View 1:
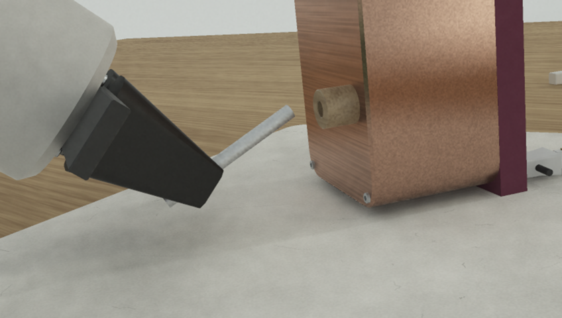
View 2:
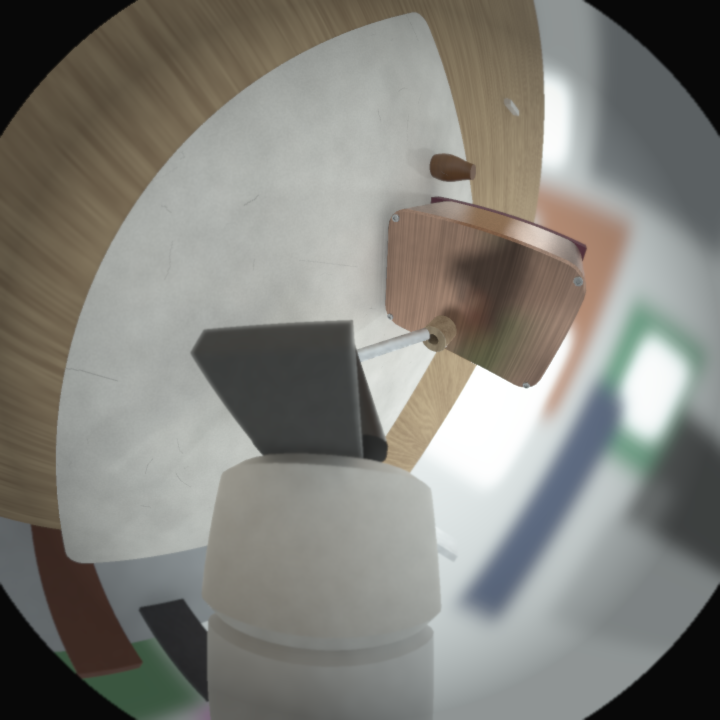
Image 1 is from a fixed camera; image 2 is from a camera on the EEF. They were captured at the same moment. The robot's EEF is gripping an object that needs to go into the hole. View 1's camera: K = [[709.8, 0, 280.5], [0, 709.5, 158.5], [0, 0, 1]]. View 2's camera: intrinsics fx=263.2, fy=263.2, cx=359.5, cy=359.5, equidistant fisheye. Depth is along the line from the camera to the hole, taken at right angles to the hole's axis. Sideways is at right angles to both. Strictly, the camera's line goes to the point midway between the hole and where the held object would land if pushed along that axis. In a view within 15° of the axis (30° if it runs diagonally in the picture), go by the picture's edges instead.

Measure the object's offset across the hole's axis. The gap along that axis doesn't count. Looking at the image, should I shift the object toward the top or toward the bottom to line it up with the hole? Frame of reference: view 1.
Shift it toward the bottom of the image.
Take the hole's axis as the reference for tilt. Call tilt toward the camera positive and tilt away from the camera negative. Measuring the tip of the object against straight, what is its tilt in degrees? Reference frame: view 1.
+3°
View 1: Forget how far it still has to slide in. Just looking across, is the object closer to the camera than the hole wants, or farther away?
farther away
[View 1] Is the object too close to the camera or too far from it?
Too far
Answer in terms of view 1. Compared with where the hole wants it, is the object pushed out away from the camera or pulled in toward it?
Pushed out
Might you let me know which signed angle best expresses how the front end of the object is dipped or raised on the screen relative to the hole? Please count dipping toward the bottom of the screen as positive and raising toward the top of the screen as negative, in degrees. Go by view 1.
-26°
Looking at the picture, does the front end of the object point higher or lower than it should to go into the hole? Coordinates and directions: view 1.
higher
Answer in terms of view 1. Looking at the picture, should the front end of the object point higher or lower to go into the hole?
lower
